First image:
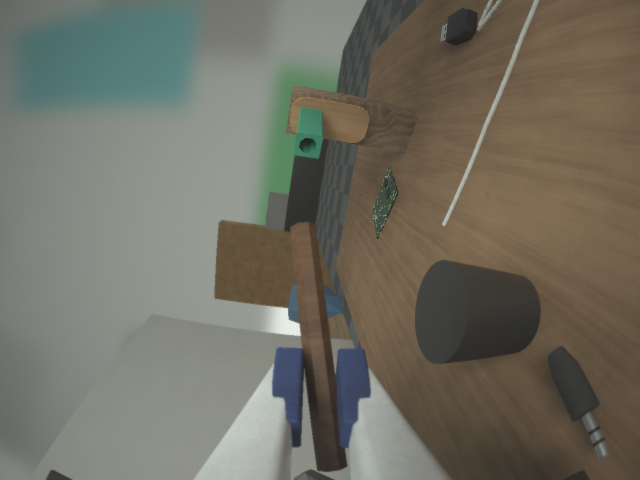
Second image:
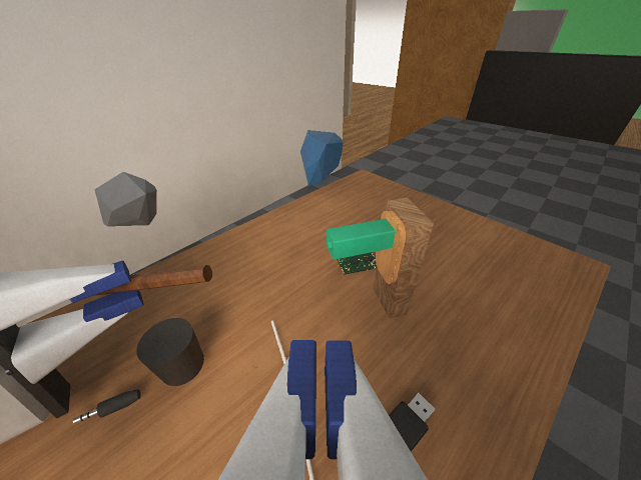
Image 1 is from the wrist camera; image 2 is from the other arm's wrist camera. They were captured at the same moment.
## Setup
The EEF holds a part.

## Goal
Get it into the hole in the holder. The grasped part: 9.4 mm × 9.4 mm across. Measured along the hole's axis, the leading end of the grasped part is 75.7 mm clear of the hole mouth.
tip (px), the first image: (303, 228)
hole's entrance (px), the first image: (308, 145)
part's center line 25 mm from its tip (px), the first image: (310, 292)
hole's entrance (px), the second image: (329, 244)
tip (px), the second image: (207, 273)
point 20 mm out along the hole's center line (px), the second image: (299, 250)
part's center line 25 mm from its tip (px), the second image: (169, 278)
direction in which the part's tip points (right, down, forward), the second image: [0.98, -0.13, -0.15]
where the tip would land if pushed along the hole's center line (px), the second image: (332, 249)
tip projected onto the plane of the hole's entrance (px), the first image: (309, 138)
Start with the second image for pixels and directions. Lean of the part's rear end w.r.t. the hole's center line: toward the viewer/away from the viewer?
away
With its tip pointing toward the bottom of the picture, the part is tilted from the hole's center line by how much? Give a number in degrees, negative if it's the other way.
3
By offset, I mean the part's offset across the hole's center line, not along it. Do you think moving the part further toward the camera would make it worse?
Yes
